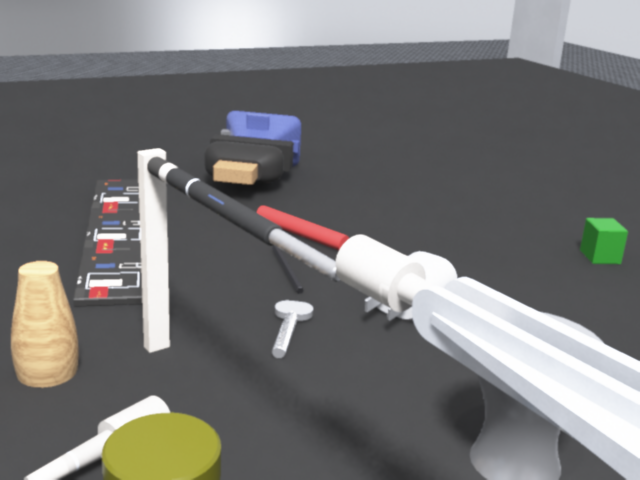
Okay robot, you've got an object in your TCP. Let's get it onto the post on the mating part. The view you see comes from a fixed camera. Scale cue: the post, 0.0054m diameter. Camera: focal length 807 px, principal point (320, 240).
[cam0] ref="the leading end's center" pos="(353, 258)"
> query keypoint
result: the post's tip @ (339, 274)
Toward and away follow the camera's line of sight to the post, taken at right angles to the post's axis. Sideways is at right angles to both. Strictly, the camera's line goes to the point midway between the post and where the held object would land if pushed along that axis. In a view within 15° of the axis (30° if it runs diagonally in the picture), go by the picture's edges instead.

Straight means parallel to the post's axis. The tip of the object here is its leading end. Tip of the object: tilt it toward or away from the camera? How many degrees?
Away, 2°
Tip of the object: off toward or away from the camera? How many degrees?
Toward, 2°
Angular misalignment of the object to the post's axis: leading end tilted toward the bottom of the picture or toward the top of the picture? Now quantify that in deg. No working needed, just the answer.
Down, 1°
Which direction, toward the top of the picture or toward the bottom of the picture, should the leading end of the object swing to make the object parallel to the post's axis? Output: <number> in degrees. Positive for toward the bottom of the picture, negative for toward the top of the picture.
-1
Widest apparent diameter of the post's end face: 13 px
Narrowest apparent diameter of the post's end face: 9 px
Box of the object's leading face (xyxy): [334, 234, 372, 281]
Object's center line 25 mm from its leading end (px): (414, 290)
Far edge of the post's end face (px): (343, 276)
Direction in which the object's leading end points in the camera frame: [-0.64, -0.34, 0.69]
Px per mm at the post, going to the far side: 2.3
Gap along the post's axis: 2.4 mm
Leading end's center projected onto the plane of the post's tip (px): (348, 255)
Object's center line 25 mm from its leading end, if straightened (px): (412, 291)
